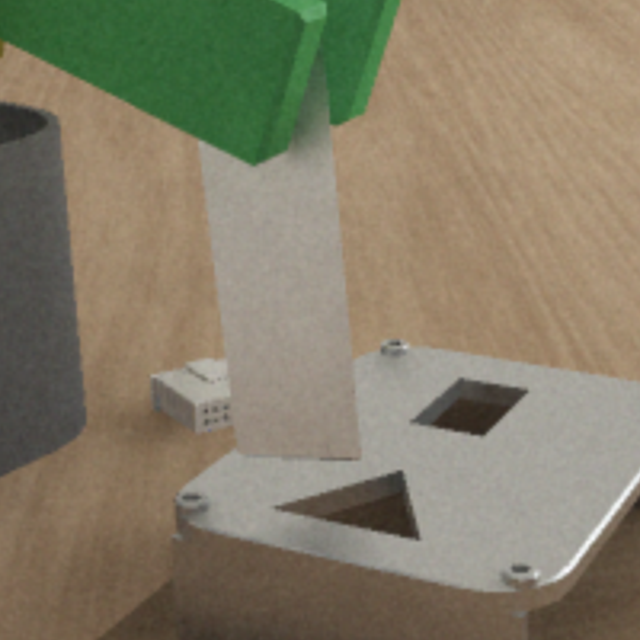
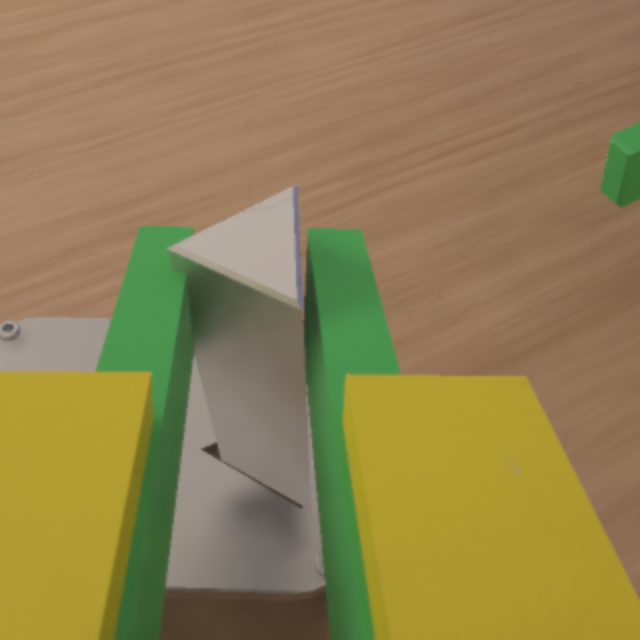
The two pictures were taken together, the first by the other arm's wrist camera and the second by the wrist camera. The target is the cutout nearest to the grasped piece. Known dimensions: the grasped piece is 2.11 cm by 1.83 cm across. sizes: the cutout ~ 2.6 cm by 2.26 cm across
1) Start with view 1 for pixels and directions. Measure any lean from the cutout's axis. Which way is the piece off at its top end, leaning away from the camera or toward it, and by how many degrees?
Away from the camera, 7.6°
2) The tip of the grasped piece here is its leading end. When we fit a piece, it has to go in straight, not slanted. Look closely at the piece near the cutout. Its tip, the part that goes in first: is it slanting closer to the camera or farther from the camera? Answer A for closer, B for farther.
A
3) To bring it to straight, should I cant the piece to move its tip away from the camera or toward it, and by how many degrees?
Tip away from the camera, 7.6°
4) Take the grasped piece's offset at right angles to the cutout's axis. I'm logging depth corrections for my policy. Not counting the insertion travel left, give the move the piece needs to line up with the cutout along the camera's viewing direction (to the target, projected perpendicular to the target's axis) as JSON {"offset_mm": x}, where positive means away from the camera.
{"offset_mm": -1}
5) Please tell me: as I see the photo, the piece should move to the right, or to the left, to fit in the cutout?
To the right
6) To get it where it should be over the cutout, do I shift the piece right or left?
right
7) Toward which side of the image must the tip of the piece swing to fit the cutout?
Left
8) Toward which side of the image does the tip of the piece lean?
Right
